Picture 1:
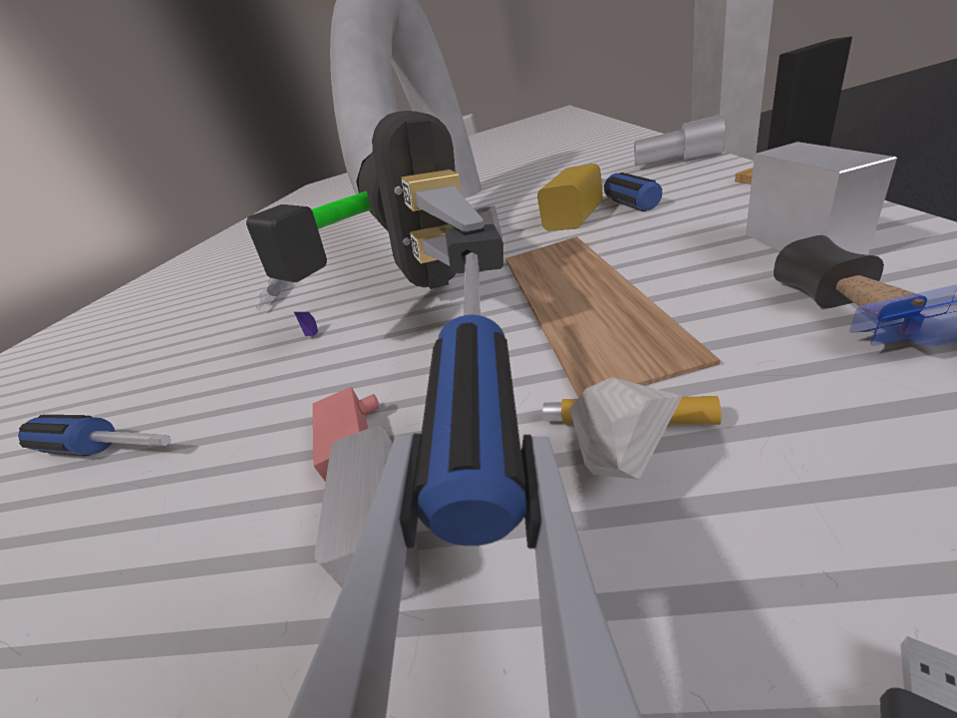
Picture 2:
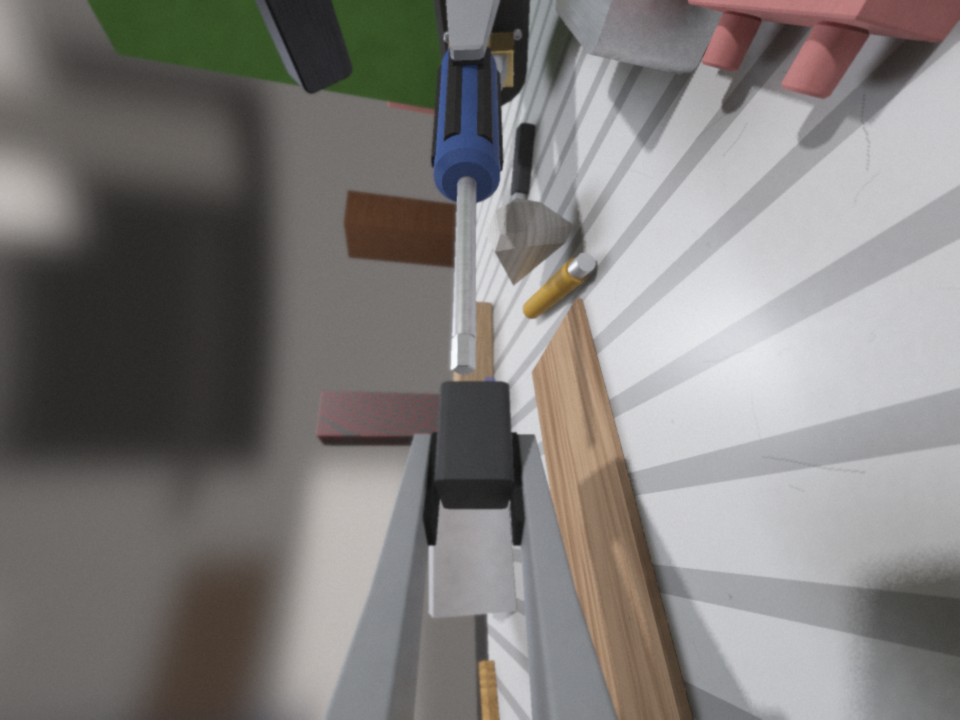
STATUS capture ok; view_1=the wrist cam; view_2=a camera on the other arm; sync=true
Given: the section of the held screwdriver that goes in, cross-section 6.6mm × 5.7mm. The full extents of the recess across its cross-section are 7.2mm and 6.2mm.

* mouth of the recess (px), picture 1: (467, 255)
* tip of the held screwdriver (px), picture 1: (471, 258)
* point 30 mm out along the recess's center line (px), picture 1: (474, 280)
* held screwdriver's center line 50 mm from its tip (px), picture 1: (471, 308)
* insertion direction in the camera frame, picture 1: [-0.13, -0.59, 0.80]
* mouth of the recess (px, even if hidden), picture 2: (471, 398)
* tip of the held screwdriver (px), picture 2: (463, 370)
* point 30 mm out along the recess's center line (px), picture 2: (472, 308)
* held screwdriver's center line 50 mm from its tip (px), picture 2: (466, 231)
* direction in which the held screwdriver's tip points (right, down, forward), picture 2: [0.00, 0.90, -0.43]
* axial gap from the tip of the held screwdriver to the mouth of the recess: 9.3 mm
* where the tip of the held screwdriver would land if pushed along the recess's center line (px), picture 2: (462, 401)
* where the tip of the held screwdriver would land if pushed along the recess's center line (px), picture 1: (469, 251)

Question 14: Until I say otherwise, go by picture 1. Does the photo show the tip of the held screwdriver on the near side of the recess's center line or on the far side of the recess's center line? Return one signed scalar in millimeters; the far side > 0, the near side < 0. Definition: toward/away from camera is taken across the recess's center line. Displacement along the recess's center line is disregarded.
-1.9

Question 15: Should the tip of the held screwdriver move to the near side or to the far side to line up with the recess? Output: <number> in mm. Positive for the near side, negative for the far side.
-1.9

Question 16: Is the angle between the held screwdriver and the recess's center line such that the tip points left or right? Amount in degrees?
right, 7°

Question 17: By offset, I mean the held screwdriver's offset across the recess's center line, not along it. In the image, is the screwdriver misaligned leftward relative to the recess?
No
